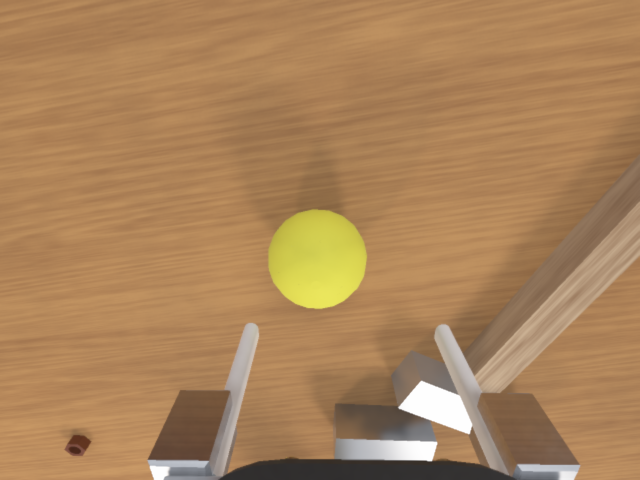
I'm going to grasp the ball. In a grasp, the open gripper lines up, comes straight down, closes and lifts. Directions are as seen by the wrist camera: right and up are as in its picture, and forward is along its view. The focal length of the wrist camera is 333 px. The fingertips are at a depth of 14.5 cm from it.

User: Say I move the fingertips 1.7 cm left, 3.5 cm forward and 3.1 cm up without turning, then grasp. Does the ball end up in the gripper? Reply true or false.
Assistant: true

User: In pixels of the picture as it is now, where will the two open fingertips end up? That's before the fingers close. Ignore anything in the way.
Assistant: (239, 254) and (380, 255)

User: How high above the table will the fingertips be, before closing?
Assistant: 3.2 cm

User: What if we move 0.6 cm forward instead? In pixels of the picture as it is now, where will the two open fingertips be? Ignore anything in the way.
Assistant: (261, 326) and (429, 327)

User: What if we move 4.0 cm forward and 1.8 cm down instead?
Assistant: (272, 343) and (409, 344)
